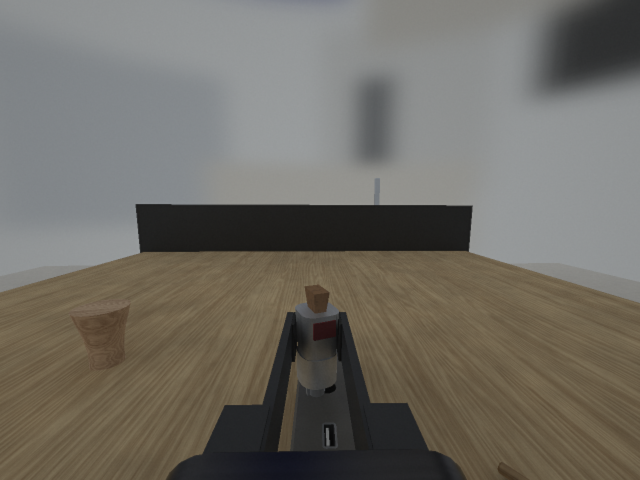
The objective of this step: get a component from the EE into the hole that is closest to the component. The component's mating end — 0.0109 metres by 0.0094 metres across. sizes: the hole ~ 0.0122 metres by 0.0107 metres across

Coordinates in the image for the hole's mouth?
[326, 387]
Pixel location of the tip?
[316, 391]
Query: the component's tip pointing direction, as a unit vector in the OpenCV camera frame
[0.00, 0.99, 0.15]
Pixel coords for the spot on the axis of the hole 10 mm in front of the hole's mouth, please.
[327, 371]
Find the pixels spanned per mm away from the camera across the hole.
1.1
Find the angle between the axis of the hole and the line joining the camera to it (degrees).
54 deg
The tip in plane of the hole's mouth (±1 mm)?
Yes
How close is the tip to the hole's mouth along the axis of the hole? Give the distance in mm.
0.2 mm
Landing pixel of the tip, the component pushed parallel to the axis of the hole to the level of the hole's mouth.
[316, 392]
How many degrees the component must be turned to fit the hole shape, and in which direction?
22° clockwise
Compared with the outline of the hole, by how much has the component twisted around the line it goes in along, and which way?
Anticlockwise, 22°.
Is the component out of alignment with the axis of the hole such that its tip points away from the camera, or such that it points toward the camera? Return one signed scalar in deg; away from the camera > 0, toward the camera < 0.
0
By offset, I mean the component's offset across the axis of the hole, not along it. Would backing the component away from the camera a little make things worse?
No
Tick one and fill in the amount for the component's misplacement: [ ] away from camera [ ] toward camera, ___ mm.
Toward camera, 4.4 mm
